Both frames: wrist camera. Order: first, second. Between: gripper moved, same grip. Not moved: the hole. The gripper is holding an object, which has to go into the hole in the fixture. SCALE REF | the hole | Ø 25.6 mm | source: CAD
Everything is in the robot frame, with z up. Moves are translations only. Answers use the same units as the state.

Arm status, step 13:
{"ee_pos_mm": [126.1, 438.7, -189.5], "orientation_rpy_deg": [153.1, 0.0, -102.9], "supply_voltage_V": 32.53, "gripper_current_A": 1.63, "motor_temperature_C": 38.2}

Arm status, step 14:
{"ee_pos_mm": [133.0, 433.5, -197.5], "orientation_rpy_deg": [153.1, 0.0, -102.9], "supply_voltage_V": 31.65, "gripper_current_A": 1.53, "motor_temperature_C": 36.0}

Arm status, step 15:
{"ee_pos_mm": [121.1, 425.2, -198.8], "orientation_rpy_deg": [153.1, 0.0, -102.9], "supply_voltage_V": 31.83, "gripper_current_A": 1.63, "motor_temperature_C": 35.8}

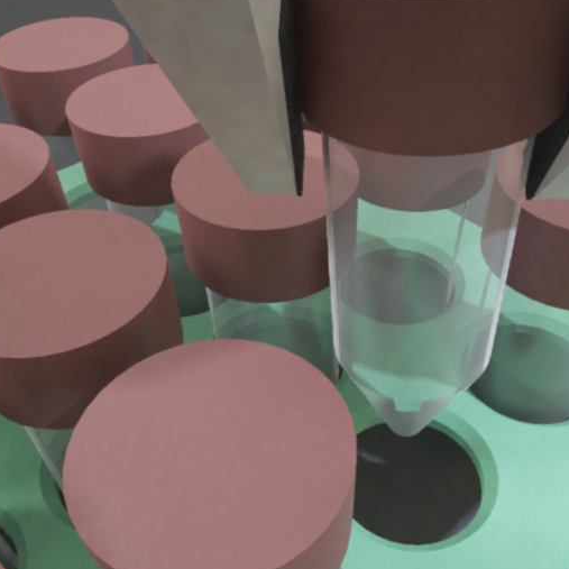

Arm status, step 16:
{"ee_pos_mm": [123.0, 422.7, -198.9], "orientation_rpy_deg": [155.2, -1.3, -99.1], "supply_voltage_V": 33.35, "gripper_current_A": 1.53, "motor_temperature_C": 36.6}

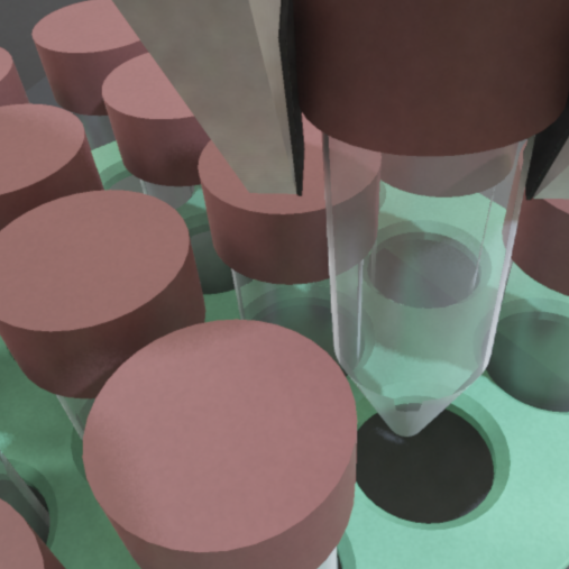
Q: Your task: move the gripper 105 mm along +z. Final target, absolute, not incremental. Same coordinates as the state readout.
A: [123.0, 422.7, -93.9]

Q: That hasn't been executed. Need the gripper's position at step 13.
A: [126.1, 438.7, -189.5]
